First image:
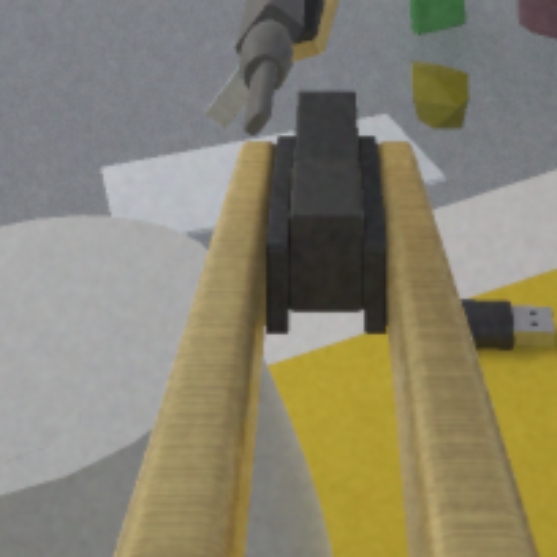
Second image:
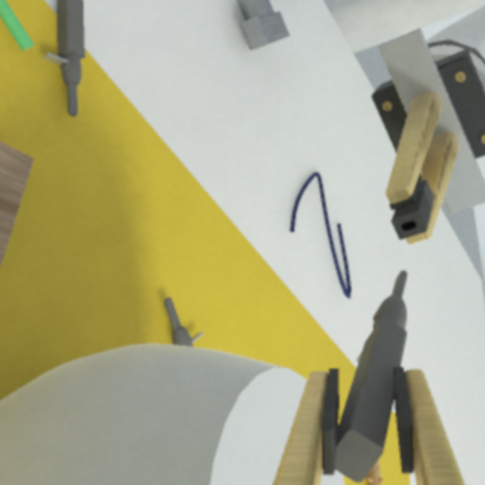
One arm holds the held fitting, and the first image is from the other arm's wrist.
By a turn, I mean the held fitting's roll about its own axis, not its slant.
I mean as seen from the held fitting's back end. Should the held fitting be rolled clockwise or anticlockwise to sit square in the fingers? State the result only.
Anticlockwise
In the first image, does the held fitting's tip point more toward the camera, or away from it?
Toward
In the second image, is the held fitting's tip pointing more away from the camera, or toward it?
Away
